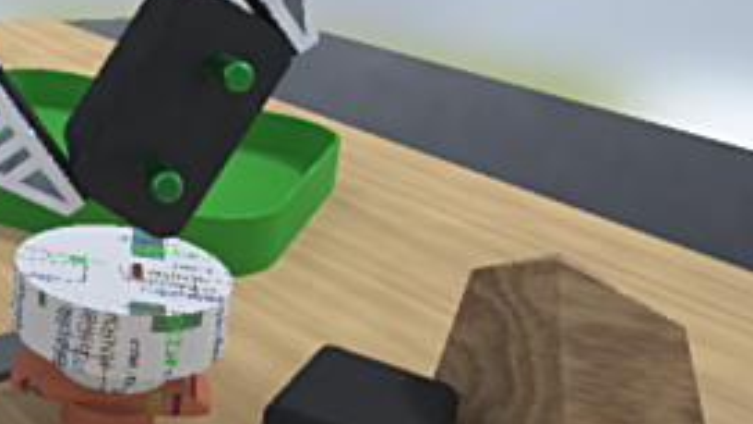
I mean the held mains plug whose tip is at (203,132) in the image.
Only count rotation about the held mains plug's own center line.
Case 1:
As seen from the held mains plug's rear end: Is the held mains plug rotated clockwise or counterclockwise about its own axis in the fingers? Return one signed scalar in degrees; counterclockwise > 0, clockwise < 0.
-22
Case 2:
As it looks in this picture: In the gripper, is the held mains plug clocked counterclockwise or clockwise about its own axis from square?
Counterclockwise
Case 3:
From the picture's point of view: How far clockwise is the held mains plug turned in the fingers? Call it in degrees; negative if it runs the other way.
-22
